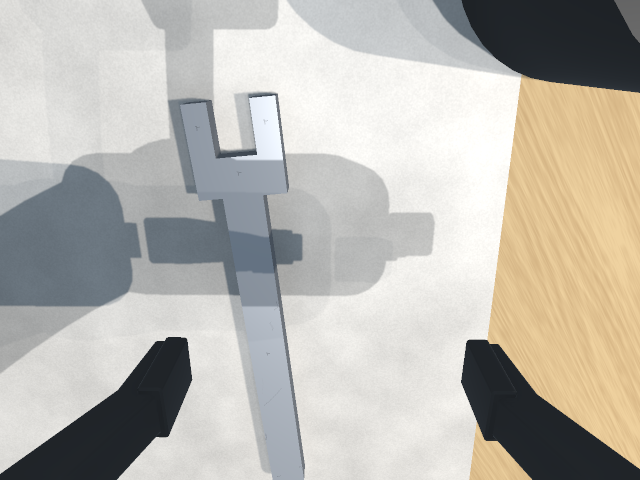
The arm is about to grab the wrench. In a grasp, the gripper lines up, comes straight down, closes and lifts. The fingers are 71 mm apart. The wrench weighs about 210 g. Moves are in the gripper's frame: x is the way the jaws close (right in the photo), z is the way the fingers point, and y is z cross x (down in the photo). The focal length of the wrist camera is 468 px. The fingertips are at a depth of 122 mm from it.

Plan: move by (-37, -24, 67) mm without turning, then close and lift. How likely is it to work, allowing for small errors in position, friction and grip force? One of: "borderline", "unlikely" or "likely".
likely
